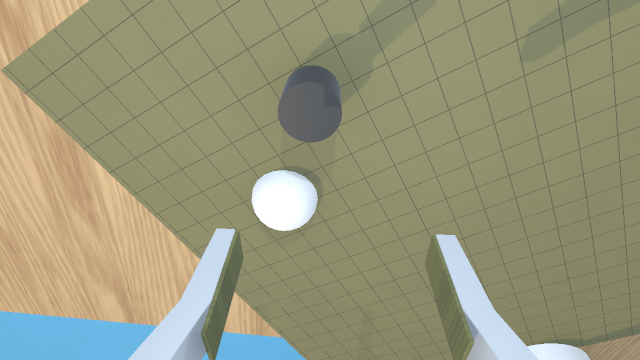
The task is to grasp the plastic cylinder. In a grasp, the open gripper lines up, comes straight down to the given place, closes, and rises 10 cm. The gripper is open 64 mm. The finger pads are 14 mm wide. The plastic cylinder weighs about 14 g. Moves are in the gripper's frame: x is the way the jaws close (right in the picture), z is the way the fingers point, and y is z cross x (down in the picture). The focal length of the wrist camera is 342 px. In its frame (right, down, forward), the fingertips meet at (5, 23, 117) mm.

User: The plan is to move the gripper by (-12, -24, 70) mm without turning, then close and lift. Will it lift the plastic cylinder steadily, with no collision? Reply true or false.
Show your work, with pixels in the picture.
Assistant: Open fingertips: (241, 99) and (377, 102)
Their height above the table: 12 mm
Way in: clear.
The fingers overlap it by 13 mm from their tips.
Width at the pads: 28 mm
Once gripped, the pads press on it head-on.
Weight: about 14 g
Center of mass: (311, 103), 1 mm horizontally from the middle of where it's gripped
The pads can hold that.
Answer: true

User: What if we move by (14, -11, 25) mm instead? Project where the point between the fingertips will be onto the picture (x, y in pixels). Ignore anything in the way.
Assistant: (371, 179)

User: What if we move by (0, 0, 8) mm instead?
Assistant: (334, 230)

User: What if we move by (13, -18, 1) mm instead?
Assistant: (376, 204)
